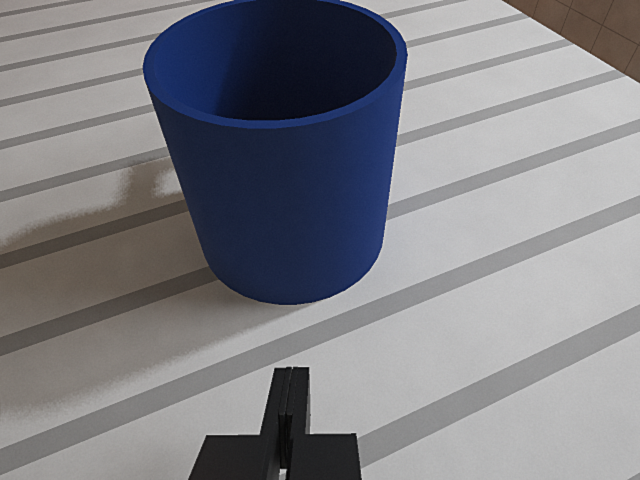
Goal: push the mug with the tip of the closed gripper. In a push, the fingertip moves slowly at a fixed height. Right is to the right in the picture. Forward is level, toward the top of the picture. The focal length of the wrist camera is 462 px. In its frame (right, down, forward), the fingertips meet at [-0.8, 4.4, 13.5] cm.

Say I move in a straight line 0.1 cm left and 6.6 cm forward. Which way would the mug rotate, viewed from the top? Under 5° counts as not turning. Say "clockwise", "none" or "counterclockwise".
none

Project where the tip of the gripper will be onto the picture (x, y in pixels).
[297, 222]
